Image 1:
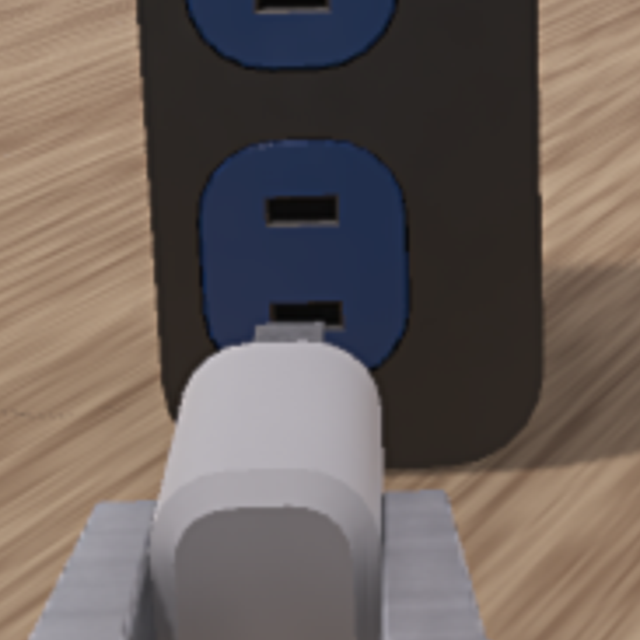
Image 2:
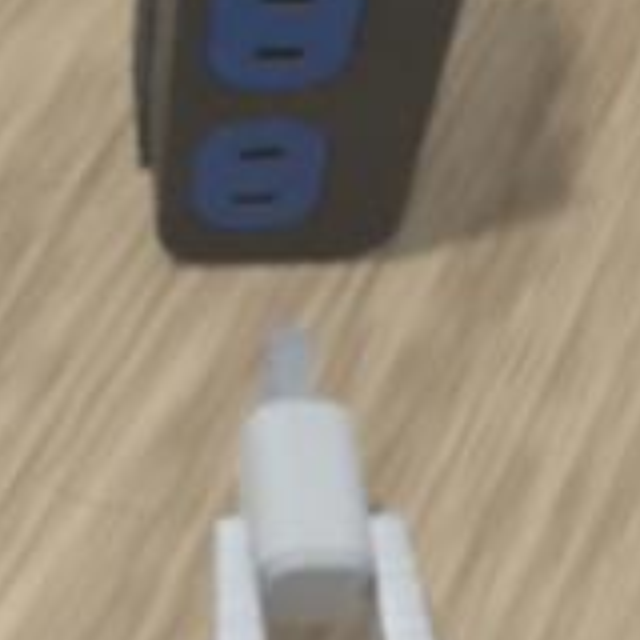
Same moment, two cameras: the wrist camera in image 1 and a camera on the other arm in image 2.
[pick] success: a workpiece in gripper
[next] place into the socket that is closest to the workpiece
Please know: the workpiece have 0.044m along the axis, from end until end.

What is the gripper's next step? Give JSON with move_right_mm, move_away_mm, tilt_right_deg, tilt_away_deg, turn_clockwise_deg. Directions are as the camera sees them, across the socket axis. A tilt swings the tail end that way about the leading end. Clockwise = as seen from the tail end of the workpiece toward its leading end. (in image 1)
{"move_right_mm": -0.3, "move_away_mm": 0.1, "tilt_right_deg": 0, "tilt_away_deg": 0, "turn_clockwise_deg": 0}
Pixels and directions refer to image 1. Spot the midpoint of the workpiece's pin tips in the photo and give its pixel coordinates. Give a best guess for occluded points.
[293, 391]
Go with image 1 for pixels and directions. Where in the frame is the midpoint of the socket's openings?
[304, 264]
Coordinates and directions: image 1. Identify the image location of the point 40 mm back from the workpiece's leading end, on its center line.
[269, 606]
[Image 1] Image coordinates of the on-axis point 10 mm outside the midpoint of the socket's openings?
[300, 295]
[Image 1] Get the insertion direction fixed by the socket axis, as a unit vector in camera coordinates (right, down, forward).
[-0.02, -0.24, 0.97]
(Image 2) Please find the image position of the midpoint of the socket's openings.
[258, 178]
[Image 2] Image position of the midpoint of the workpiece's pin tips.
[282, 351]
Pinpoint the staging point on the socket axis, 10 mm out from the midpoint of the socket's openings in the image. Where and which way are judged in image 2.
[264, 225]
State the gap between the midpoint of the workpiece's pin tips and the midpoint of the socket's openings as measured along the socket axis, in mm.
35.5 mm
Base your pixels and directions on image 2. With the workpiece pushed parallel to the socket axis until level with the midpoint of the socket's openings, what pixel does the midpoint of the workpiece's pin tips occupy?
[260, 178]
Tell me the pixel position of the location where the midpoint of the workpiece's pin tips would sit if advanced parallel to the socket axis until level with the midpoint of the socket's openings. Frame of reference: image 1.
[307, 263]
